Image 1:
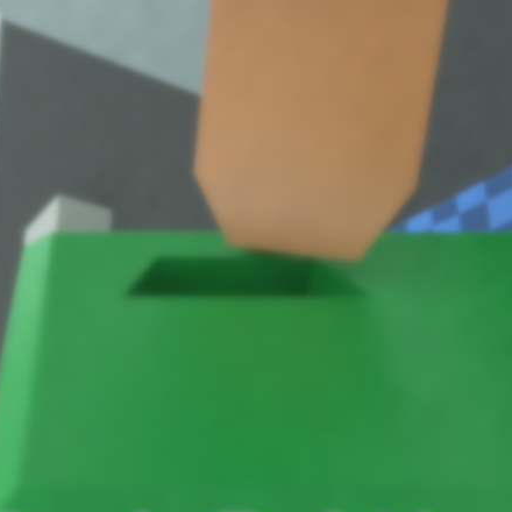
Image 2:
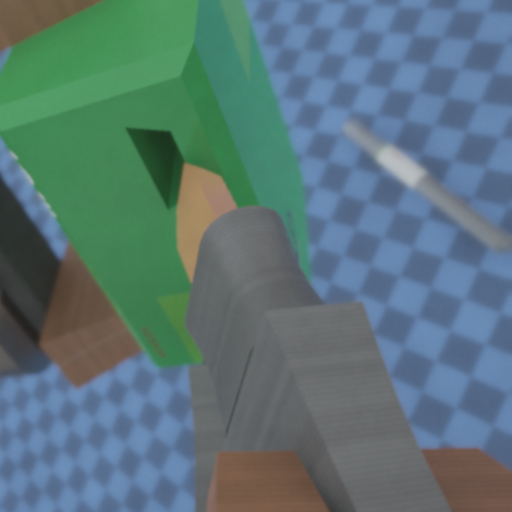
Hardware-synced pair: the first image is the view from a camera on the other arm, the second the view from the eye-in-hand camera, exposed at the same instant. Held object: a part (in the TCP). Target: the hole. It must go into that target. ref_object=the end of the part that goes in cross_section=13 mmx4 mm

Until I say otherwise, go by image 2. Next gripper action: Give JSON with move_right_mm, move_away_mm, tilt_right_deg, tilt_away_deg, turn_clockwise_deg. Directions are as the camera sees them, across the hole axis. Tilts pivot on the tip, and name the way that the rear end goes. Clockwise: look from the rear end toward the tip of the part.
{"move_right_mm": -3.2, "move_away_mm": -2.5, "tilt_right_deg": -19, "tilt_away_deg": 5, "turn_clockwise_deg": -28}
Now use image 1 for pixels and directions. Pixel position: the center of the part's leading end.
[295, 250]
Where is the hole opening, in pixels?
[241, 276]
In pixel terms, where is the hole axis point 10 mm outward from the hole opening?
[261, 112]
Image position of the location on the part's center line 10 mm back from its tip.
[317, 83]
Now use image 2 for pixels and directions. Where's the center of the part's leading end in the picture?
[189, 187]
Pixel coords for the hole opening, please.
[166, 166]
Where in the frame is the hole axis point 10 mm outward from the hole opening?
[159, 221]
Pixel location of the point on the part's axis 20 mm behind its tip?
[241, 299]
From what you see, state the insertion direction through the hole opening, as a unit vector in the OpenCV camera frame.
[0.17, -0.71, 0.68]
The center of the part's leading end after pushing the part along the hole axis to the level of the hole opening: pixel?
[189, 183]
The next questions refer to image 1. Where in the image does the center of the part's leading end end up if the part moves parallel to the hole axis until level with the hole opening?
[293, 261]
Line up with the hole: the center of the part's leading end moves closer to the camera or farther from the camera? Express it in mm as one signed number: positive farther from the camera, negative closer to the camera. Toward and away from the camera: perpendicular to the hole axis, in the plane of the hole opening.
-2.7
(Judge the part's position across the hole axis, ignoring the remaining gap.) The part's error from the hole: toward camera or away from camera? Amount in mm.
Away from camera, 2.7 mm.
